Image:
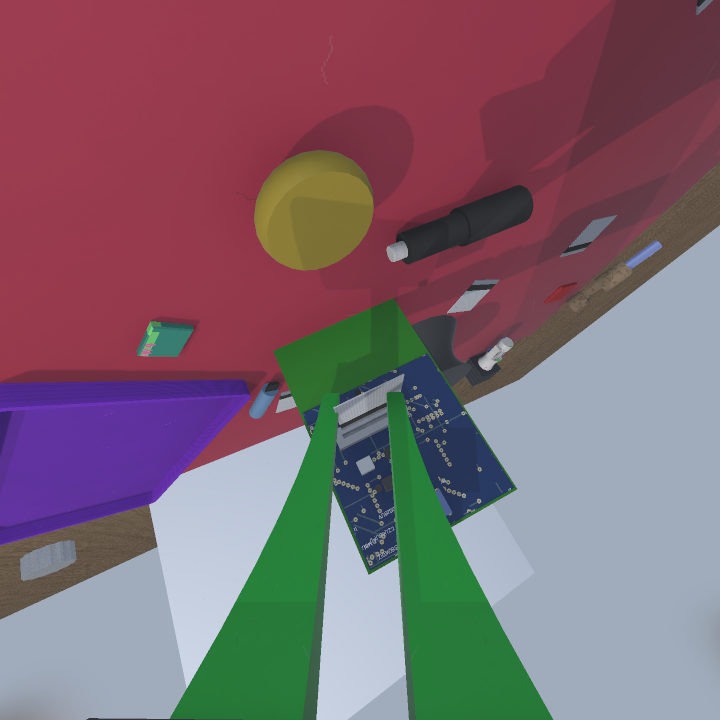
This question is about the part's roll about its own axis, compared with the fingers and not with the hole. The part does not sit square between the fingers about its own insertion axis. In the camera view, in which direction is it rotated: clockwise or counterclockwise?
Counterclockwise

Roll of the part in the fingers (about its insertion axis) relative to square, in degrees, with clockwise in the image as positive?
-26°

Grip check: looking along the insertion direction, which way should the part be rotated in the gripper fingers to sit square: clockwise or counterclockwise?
Clockwise
